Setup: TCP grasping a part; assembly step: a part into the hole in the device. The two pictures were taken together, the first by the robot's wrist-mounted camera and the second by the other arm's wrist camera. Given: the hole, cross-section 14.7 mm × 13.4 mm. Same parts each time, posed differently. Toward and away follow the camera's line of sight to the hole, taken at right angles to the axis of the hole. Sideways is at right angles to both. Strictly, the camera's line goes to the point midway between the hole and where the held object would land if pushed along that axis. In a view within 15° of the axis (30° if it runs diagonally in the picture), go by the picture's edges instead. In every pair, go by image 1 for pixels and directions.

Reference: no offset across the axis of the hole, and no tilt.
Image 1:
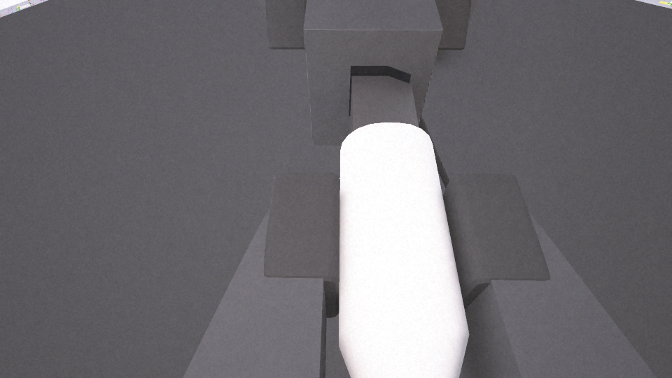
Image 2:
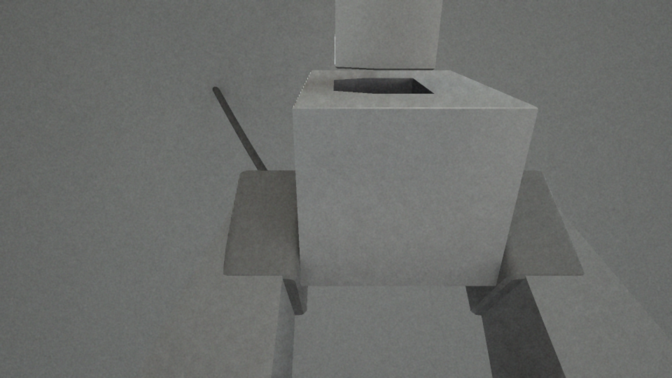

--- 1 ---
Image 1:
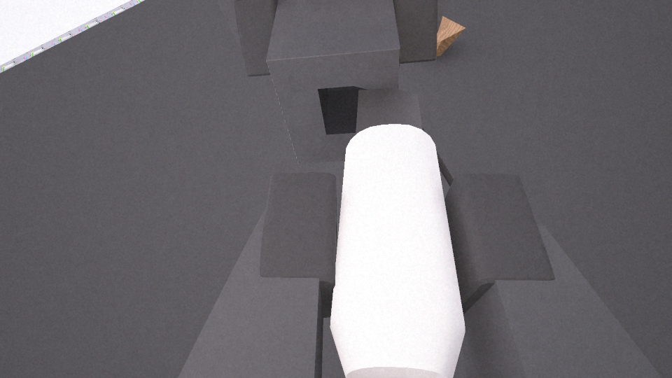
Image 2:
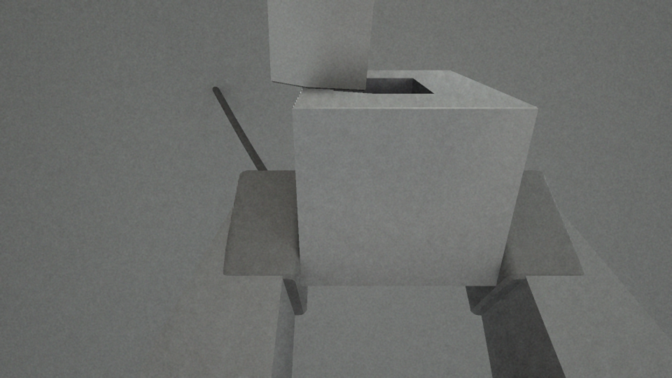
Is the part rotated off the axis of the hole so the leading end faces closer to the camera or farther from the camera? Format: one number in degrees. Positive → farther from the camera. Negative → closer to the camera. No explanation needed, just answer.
+7

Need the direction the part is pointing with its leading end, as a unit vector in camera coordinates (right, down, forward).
[0.08, -0.74, 0.67]

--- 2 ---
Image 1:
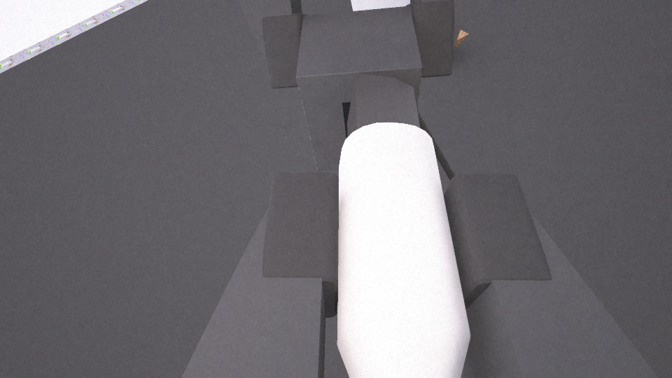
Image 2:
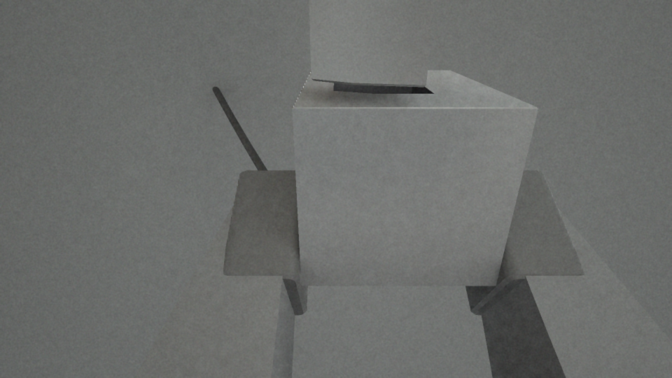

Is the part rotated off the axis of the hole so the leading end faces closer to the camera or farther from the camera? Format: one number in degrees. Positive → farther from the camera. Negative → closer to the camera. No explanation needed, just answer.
0

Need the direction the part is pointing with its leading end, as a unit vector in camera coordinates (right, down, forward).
[0.01, -0.82, 0.58]

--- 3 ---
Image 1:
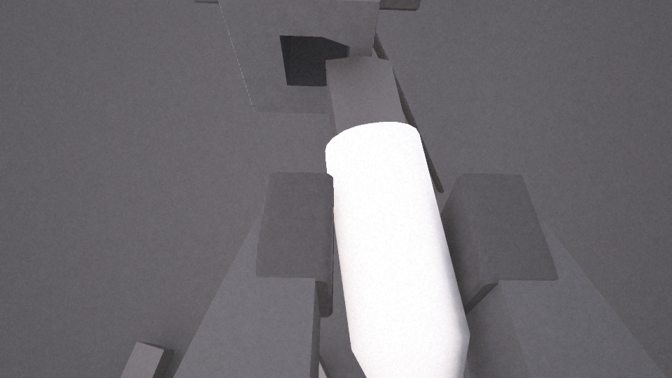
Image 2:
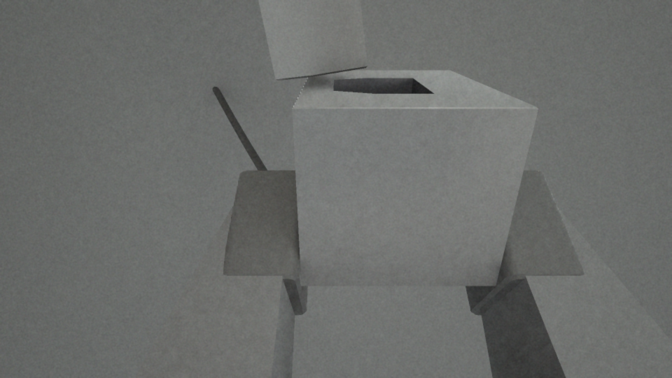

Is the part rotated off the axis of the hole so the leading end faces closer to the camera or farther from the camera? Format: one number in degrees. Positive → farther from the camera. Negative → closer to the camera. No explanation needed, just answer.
0

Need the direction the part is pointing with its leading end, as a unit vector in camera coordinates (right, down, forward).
[-0.13, -0.92, 0.37]

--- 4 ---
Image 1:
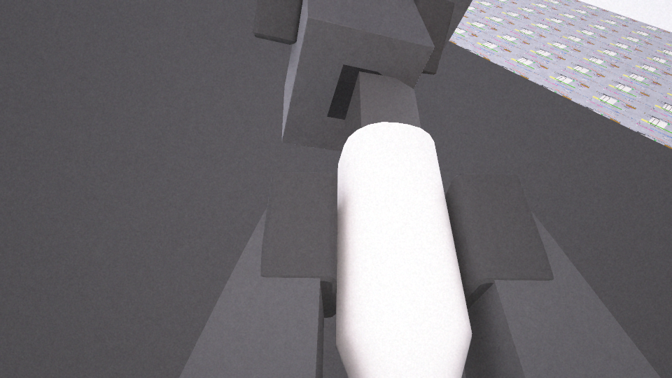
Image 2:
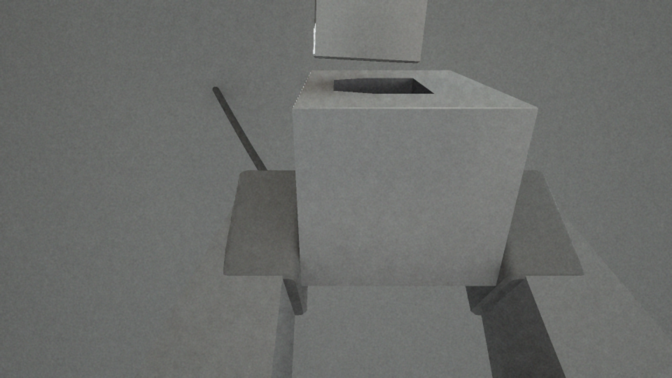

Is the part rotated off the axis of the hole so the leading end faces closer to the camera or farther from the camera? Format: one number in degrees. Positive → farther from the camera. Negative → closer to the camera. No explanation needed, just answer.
-3

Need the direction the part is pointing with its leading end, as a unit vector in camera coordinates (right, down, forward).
[0.01, -0.82, 0.58]

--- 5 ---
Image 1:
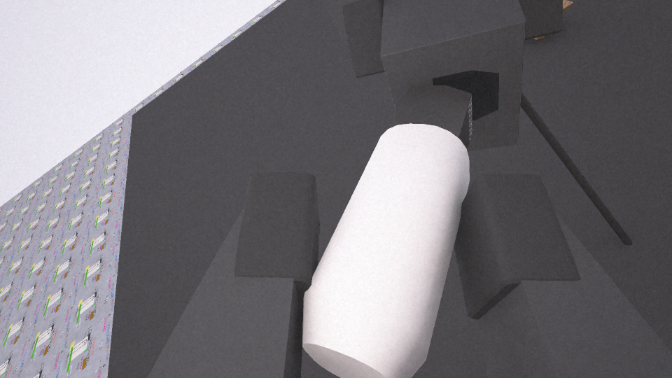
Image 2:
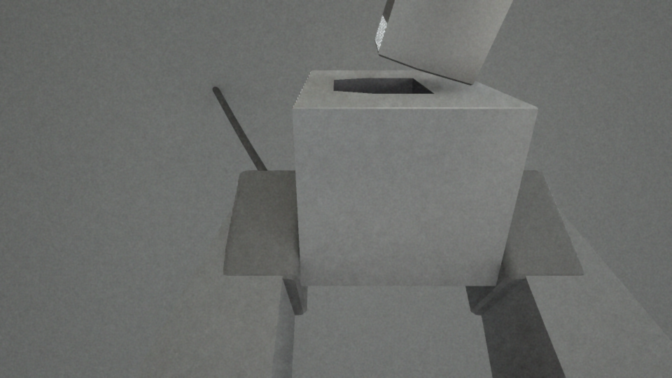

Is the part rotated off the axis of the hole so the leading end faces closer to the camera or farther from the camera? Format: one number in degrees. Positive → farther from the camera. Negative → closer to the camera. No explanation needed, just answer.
+7

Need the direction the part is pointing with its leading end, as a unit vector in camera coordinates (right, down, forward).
[0.39, -0.73, 0.56]
